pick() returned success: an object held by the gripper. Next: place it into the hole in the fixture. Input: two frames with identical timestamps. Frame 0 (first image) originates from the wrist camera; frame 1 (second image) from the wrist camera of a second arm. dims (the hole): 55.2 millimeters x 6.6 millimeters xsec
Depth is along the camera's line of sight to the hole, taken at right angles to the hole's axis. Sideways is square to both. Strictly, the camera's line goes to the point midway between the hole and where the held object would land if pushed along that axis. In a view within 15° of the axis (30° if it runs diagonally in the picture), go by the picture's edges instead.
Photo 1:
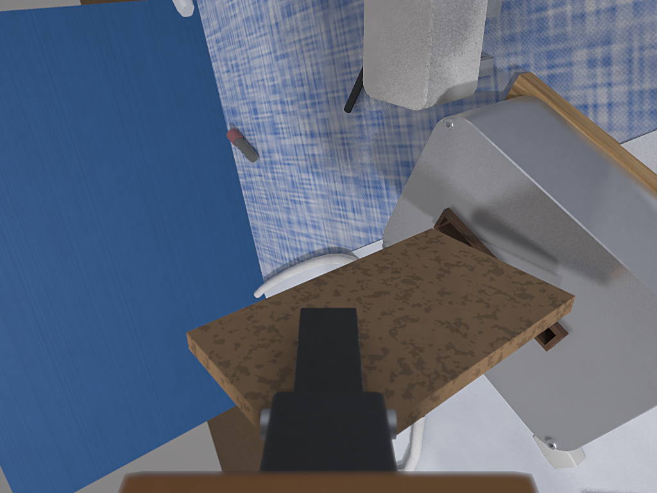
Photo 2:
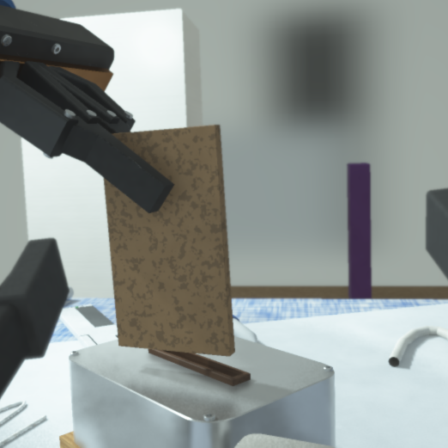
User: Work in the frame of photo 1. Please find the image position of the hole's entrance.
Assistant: (492, 277)

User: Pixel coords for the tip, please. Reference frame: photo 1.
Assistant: (494, 265)

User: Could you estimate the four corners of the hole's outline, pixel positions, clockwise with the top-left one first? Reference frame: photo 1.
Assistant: (444, 216), (556, 335), (544, 345), (437, 228)

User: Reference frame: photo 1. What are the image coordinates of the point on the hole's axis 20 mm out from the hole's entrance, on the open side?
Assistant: (453, 299)

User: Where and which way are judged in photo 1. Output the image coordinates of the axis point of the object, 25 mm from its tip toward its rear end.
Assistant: (443, 292)

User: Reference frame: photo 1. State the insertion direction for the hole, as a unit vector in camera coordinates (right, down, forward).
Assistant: [0.80, -0.32, 0.51]

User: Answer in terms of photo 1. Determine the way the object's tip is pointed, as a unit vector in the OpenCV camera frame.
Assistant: [0.78, -0.30, 0.54]

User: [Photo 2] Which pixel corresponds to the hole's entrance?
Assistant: (195, 359)

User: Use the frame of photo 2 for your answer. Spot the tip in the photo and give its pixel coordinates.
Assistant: (174, 349)

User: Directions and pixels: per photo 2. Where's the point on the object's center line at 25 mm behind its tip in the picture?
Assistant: (170, 293)

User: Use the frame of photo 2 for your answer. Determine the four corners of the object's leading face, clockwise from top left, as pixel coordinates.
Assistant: (118, 346), (125, 342), (235, 352), (230, 356)

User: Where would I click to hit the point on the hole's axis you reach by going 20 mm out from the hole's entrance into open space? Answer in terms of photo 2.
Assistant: (193, 315)

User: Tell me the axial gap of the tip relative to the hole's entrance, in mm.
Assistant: 7.4

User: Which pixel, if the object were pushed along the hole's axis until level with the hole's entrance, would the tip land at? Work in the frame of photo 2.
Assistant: (175, 365)

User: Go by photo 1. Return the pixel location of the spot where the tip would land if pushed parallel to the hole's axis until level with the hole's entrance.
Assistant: (508, 257)

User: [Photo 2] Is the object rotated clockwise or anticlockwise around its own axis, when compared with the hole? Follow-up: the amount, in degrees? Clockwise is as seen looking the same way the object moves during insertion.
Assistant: 25.0 deg anticlockwise

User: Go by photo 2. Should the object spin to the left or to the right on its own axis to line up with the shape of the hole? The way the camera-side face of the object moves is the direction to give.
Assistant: left

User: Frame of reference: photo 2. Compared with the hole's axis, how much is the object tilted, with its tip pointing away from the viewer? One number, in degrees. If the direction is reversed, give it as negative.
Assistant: +0.8

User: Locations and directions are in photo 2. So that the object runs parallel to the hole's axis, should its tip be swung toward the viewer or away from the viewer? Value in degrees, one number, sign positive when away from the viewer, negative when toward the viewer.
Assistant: -0.8

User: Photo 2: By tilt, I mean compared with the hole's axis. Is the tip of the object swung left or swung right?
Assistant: It's swung right.

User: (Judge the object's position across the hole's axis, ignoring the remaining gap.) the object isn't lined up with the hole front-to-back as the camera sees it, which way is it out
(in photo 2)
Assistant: forward, toward the camera
